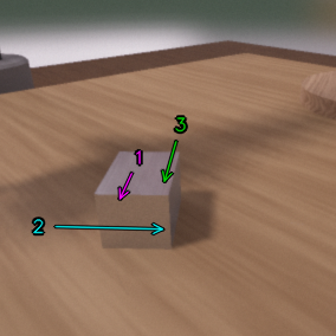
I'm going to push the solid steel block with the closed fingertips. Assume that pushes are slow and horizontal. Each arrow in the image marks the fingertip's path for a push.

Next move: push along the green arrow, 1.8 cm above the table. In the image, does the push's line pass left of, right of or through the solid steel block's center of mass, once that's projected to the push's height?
Right of it

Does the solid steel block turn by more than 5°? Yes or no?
Yes
